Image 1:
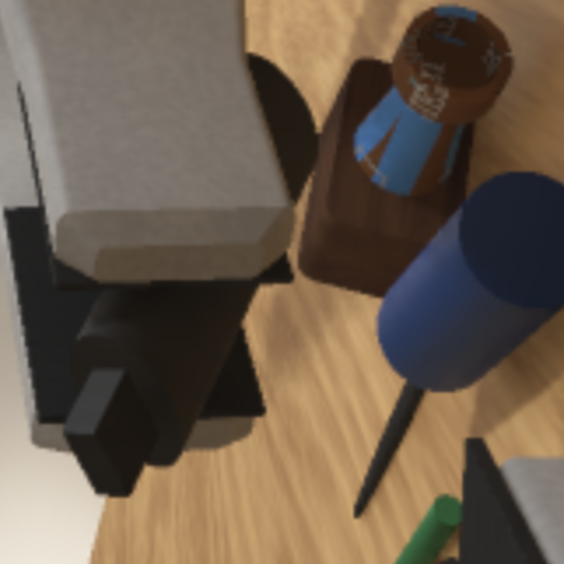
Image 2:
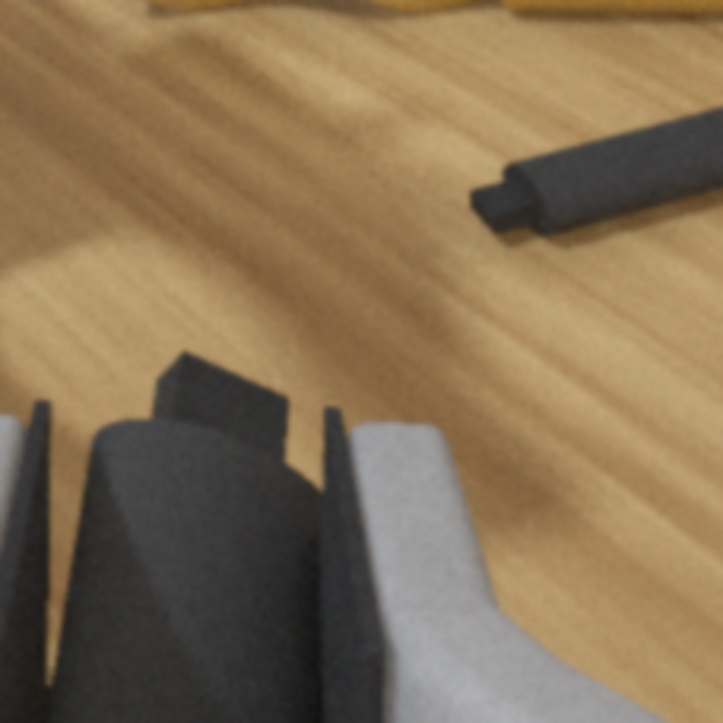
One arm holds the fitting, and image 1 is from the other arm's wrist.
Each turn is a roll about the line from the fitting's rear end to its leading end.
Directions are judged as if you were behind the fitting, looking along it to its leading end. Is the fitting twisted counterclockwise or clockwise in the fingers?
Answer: clockwise
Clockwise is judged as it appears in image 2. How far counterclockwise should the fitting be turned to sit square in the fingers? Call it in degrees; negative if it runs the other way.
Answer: 29
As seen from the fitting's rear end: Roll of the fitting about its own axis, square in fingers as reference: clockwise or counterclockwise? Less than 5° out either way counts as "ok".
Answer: clockwise
